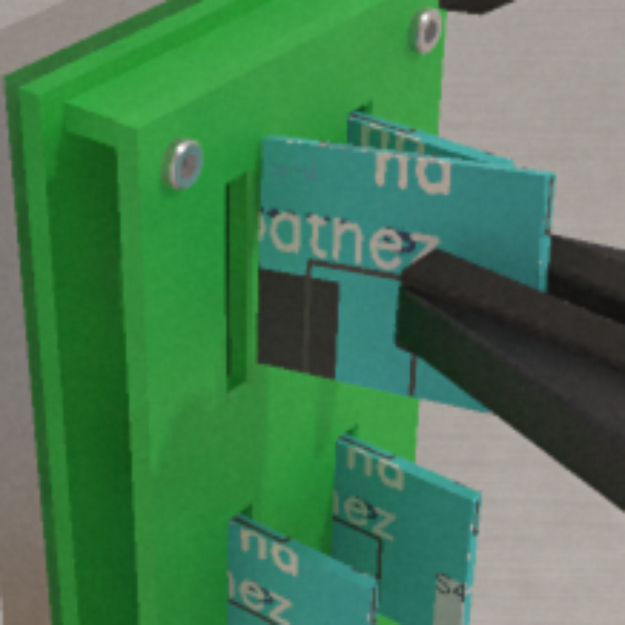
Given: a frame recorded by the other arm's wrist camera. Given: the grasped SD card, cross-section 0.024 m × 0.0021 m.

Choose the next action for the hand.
Tilt the grasped SD card's back end 9 degrees down in the image, pivoting on its leading end. Roll it 13 degrees counterclockwise, as seen from its back end. Move the grasped SD card 4.6 mm down in the image and 1.2 mm farther from the camera. Then slide it straight in.
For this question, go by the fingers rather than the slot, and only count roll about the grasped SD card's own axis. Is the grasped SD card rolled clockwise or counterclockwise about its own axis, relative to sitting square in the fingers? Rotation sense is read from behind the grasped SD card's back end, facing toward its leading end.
Clockwise
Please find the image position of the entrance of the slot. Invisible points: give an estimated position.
x=239, y=289
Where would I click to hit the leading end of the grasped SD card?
x=263, y=251
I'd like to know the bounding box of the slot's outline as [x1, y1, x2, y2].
[227, 174, 250, 396]
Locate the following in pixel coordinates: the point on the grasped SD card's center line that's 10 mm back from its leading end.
x=344, y=265
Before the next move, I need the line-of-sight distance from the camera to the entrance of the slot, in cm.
19.1 cm
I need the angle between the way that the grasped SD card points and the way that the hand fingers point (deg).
12
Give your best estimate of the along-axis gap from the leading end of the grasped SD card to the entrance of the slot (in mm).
1.9
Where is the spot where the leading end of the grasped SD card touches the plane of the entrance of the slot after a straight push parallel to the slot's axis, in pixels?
x=249, y=245
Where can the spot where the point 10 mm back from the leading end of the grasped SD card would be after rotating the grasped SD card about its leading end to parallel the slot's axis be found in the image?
x=340, y=280
